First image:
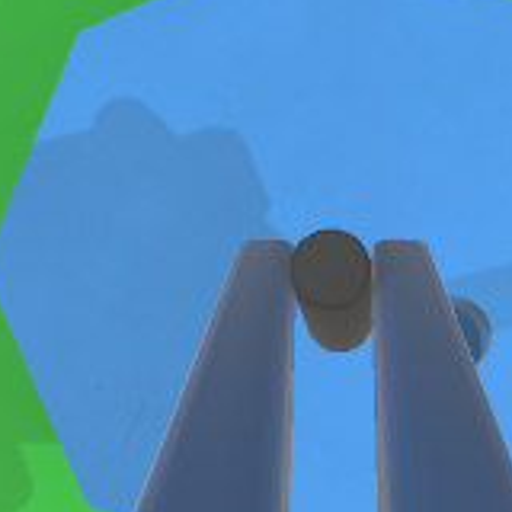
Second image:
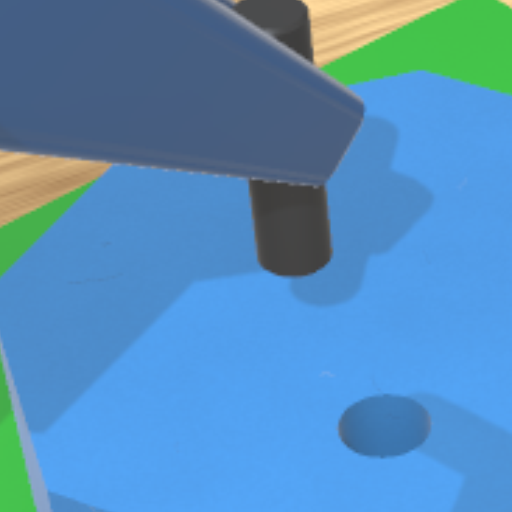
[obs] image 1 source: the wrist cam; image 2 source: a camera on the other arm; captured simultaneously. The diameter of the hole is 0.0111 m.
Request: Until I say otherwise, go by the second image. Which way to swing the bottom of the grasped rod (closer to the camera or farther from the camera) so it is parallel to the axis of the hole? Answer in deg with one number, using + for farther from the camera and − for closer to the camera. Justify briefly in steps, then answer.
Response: If it were straight, the grasped rod would be seen about 52° from end-on
It's seen about 54° from end-on
Its top leans 54 - 52 = 2° farther from the camera, so its bottom points closer to the camera
Final answer: 2
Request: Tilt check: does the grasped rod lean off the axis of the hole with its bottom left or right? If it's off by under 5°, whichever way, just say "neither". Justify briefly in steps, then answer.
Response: Bottom at (295, 257)
30 mm back along its center line: (270, 33)
If it were straight, that would be at (269, 41)
The difference has a component of 2.2 px right
At about 9.16 px/mm, that's 2.2 / 9.16 = 0.2 mm
Its top leans asin(0.2 / 30) = 0° that way
Final answer: neither
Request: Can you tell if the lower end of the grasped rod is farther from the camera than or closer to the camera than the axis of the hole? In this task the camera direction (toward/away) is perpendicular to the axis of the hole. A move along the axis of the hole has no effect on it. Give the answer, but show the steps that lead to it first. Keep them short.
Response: Bottom at (295, 257), hole at (384, 425)
Gap along the axis ≈ 15.1 mm
Pushed straight in, it lands at (307, 355)
Its miss has a component of 77.6 px farther from the camera
Scale that way ≈ 5.53 px/mm
Offset = 77.6 / 5.53 = 14.0 mm
Final answer: farther
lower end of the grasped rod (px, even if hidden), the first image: (339, 319)
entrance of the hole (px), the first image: (452, 334)
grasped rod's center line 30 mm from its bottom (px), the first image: (331, 273)
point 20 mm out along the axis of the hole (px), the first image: (467, 314)
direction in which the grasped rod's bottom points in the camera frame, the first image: [0.04, 0.22, 0.98]
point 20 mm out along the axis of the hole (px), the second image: (372, 294)
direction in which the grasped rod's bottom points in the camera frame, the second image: [-0.01, 0.72, 0.69]
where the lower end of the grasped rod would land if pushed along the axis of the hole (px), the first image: (339, 334)
